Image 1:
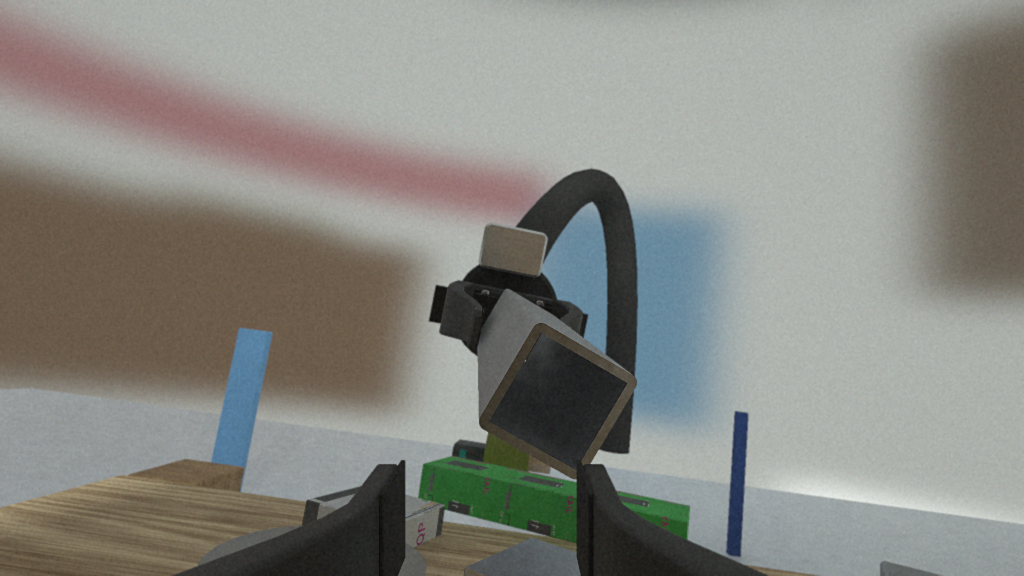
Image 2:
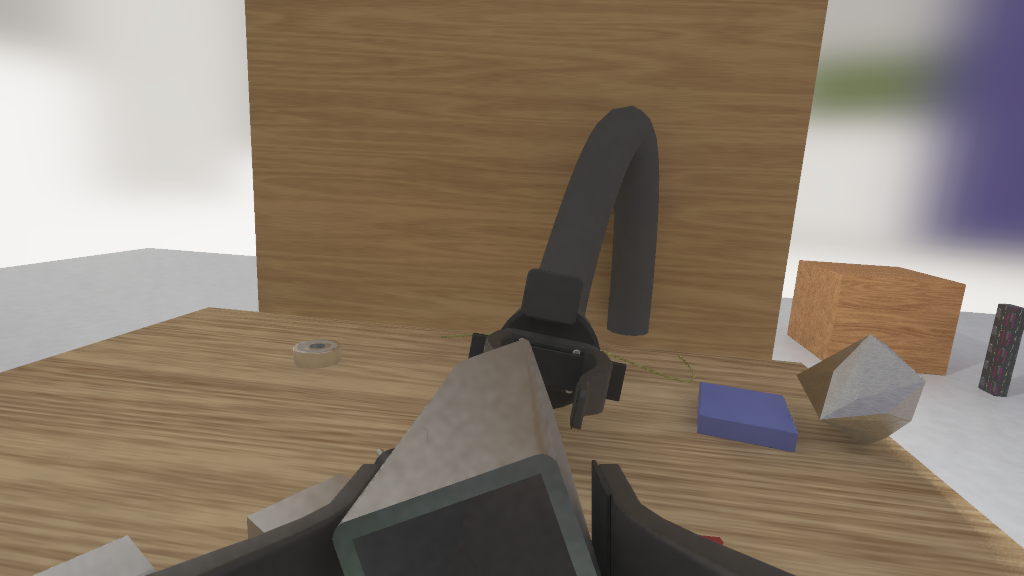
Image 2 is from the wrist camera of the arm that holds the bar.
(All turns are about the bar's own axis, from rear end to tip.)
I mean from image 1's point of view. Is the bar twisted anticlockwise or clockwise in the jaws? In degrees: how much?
Clockwise, 19°
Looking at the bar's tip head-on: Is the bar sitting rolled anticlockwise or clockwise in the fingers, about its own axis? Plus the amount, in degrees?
Clockwise, 19°
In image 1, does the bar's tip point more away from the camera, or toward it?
Toward
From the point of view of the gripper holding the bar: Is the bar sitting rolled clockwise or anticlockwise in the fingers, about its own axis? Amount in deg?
Anticlockwise, 19°
